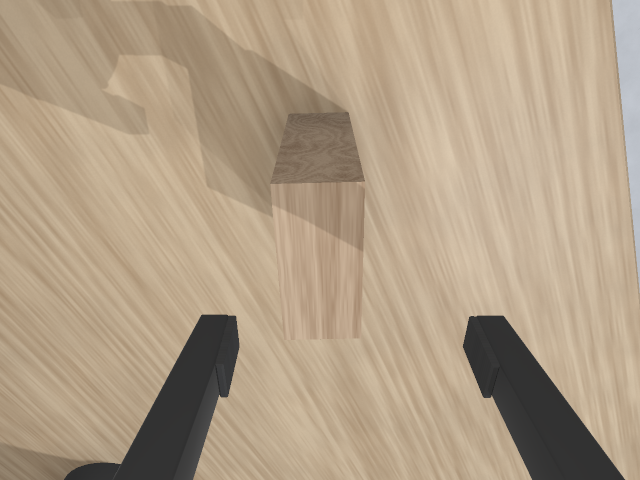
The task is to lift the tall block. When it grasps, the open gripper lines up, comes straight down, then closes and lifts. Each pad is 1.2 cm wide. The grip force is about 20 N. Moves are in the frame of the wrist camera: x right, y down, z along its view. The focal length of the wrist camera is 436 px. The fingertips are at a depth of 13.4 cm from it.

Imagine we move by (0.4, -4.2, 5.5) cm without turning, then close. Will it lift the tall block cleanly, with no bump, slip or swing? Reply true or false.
true

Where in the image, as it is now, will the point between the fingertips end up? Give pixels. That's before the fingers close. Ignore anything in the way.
(352, 206)

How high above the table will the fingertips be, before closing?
4.8 cm

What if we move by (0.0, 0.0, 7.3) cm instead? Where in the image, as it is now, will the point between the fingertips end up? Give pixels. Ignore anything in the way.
(340, 298)

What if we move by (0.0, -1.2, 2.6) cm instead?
(346, 284)

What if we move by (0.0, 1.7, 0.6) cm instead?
(350, 380)

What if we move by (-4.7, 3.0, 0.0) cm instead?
(200, 429)

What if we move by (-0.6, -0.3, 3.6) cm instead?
(329, 303)

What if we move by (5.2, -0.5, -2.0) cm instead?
(556, 327)
